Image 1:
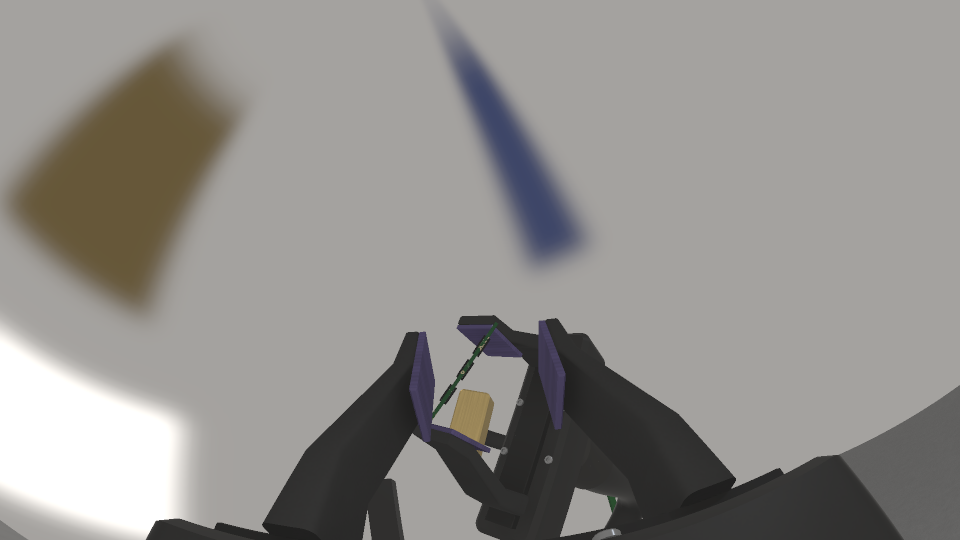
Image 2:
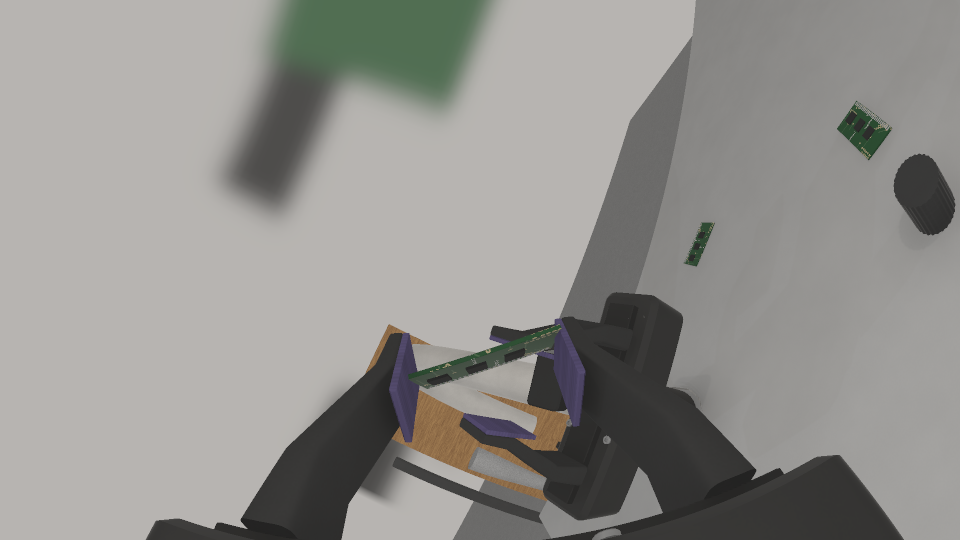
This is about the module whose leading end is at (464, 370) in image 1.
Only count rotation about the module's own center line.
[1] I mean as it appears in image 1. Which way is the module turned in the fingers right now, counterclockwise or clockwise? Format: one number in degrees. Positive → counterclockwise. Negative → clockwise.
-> -13
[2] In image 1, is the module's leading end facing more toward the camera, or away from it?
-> Toward
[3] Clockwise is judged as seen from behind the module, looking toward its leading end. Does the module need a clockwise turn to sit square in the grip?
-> Yes
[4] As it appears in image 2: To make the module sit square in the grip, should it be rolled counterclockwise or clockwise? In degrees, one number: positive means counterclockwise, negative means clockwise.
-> -13
